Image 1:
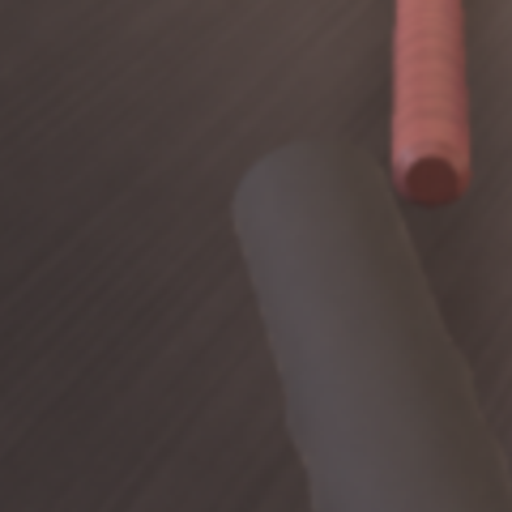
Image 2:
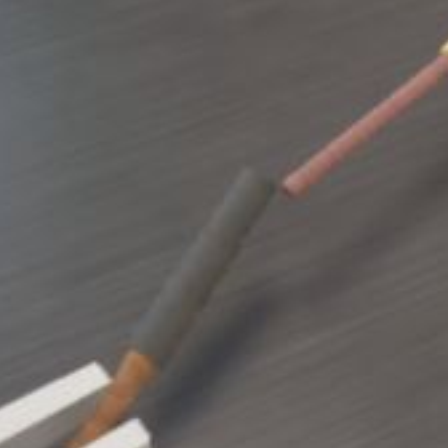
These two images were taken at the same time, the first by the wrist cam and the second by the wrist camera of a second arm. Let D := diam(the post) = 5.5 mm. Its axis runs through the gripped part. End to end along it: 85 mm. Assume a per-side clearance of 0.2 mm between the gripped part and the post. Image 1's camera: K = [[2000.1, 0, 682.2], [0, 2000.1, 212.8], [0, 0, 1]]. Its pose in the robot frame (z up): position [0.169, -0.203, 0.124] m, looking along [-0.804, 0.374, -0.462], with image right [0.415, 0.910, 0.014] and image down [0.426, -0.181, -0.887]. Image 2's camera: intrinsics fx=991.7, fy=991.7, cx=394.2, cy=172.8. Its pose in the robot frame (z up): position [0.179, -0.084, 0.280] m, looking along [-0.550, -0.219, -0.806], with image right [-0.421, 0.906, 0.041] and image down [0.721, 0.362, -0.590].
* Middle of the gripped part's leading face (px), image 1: (309, 198)
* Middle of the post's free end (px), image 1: (431, 179)
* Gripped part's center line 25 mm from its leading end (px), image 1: (398, 454)
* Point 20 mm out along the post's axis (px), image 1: (433, 326)
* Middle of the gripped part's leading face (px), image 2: (260, 178)
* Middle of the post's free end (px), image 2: (286, 192)
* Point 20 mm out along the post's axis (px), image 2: (230, 237)
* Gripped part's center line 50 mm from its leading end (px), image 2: (157, 338)
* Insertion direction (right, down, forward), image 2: [0.68, -0.58, 0.46]
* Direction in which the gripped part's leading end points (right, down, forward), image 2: [0.48, -0.81, 0.35]
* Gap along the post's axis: 1.7 mm
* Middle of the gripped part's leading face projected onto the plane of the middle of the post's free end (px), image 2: (265, 175)
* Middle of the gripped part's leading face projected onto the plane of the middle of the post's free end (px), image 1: (311, 187)

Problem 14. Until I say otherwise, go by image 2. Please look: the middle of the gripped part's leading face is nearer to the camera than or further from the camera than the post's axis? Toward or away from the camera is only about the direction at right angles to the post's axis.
Further

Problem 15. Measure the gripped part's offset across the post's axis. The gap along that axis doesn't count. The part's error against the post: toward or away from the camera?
Away

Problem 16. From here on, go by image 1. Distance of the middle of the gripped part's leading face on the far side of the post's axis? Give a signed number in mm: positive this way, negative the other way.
1.0

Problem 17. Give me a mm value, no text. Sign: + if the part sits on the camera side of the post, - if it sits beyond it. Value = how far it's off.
-1.0

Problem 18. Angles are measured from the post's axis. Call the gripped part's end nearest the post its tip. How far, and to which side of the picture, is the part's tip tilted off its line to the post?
15° to the left

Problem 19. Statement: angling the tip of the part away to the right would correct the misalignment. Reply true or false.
true

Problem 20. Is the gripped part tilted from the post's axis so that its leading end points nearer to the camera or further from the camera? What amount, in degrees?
Nearer, 11°

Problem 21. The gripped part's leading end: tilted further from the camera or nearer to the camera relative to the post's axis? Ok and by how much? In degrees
Nearer, 11°
